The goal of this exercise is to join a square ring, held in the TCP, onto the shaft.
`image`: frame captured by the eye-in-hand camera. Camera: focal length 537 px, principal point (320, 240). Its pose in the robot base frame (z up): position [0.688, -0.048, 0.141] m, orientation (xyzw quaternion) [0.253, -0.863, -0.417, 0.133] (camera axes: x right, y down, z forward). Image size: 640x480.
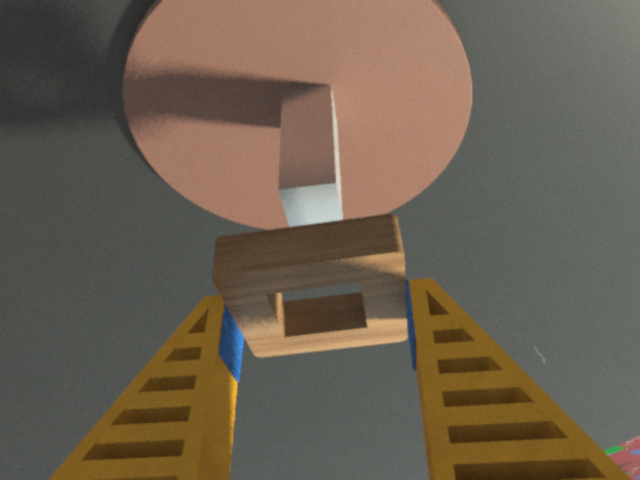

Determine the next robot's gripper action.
It's lined up and straight, so guide it straight on.

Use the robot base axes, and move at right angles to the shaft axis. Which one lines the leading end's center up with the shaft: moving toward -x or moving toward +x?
+x

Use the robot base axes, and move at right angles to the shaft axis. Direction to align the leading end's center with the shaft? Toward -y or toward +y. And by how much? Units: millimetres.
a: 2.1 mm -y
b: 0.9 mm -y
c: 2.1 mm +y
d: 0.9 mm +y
d

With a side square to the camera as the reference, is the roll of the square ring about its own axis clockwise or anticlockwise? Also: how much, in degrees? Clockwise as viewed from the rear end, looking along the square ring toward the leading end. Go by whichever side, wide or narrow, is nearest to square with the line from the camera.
Anticlockwise, 7°

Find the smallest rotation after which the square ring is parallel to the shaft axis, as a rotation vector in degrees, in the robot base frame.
[0, 2, 0]

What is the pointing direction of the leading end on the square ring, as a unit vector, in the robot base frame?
[0.04, 0.01, -1.00]

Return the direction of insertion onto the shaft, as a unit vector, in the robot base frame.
[0.00, 0.00, -1.00]

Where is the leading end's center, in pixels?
(317, 274)

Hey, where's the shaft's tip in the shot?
(311, 205)

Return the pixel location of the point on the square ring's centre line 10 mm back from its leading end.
(319, 311)

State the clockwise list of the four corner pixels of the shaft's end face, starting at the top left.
(278, 189), (336, 183), (342, 220), (289, 226)

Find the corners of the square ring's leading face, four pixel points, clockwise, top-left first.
(212, 236), (397, 211), (401, 305), (256, 323)

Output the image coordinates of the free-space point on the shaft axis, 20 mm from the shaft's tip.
(312, 267)

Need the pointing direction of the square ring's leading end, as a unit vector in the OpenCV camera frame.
[-0.05, -0.79, 0.61]

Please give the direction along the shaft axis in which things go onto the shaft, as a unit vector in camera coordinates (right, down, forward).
[-0.02, -0.79, 0.62]

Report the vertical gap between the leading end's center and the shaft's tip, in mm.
22.4 mm

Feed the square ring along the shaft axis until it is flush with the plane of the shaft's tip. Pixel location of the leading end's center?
(316, 205)

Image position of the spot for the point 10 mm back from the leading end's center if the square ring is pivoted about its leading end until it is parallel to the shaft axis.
(318, 311)

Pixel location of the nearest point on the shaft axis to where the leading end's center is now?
(312, 275)
